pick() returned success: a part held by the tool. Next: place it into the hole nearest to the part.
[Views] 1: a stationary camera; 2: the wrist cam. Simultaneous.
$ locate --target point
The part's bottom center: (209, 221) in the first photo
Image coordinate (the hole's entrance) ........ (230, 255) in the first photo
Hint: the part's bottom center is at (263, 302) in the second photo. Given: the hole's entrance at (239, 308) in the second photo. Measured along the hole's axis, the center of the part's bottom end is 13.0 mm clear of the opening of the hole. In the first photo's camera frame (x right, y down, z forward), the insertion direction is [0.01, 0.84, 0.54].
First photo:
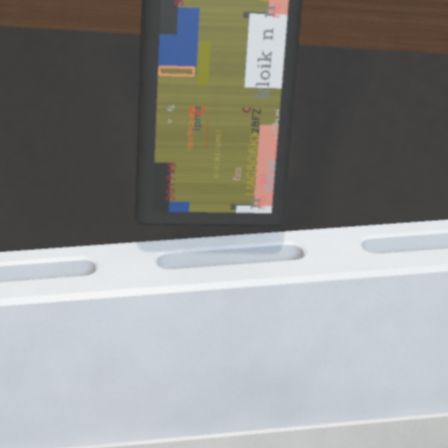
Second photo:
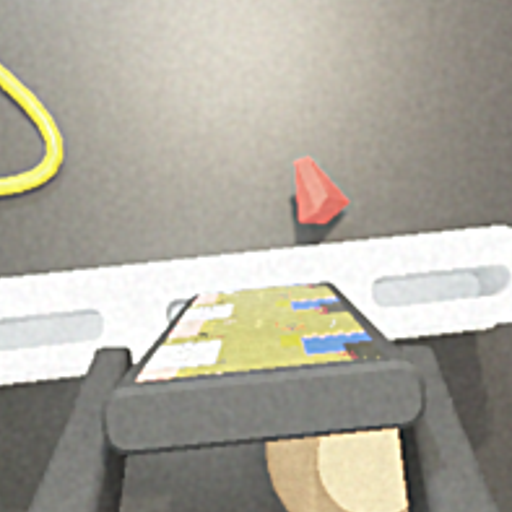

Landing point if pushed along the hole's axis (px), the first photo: (209, 256)

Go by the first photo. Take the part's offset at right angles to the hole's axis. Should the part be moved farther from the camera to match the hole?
Yes

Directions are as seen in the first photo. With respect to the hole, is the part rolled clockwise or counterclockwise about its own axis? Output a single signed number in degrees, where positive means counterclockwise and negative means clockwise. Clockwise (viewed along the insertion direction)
-0.4

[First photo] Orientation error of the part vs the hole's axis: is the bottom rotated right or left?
Left

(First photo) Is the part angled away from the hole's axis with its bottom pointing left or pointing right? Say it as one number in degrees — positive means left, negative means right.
3.4

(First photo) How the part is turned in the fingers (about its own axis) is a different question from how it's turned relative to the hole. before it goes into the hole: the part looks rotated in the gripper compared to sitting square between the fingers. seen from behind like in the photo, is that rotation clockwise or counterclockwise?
counterclockwise

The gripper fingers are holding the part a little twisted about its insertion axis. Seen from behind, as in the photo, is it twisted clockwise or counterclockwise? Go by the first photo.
Counterclockwise
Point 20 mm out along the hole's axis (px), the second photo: (242, 304)
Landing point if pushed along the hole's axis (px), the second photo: (261, 305)
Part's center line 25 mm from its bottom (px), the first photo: (213, 146)
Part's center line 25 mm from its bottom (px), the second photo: (263, 312)

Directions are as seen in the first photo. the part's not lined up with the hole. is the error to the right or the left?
to the left

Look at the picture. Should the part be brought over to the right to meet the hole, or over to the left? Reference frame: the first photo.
right
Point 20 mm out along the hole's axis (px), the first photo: (231, 200)

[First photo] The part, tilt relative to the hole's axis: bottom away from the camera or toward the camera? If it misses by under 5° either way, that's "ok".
Toward

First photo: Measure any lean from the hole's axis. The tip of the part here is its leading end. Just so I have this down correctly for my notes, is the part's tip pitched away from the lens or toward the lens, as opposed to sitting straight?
Toward
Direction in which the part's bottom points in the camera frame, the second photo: [0.00, -0.04, 1.00]

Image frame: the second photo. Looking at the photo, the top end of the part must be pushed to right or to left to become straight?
right

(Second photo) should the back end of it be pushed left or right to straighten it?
right
